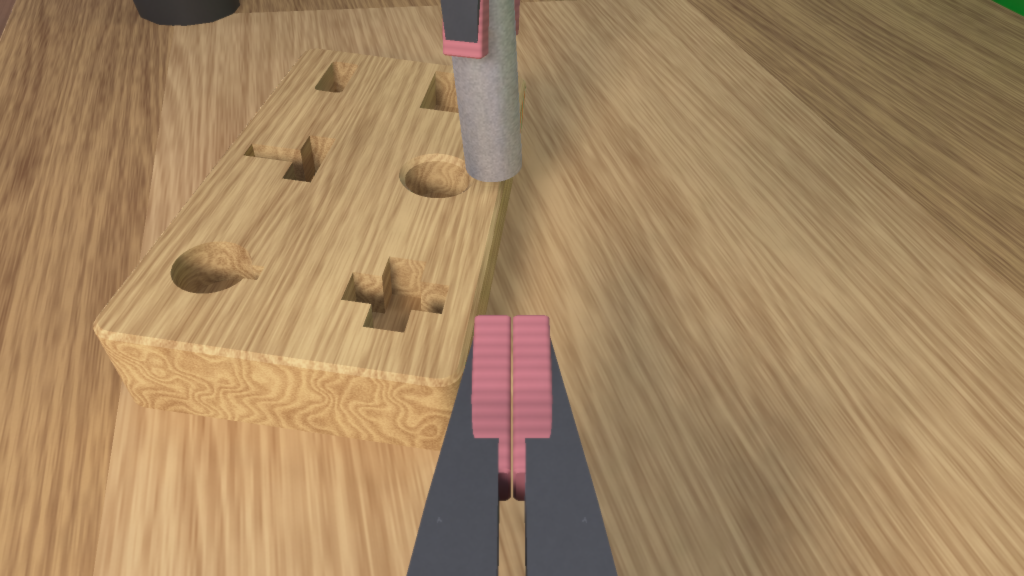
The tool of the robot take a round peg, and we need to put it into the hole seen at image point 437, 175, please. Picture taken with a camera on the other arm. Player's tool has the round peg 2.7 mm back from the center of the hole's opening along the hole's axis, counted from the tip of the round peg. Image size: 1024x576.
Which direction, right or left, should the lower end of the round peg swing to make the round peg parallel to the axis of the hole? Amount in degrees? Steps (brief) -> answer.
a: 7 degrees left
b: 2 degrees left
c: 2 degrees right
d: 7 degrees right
Lower end at [493, 164]
30 mm back along its center line: [487, 91]
If it were straight, that would be at [499, 90]
The difference has a component of 11.5 px left
At about 2.96 px/mm, that's 11.5 / 2.96 = 3.9 mm
Its tail end leans asin(3.9 / 30) = 7° that way, so its lower end points right
Answer: a
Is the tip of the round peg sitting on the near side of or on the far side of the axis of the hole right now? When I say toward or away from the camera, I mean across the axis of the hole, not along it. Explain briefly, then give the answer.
Lower end at [493, 164], hole at [437, 175]
Gap along the axis ≈ 2.7 mm
Pushed straight in, it lands at [493, 170]
Its miss has a component of 7.0 px to the far side
Scale that way ≈ 1.58 px/mm
Offset = 7.0 / 1.58 = 4.4 mm
Answer: Far side
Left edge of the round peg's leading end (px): [465, 166]
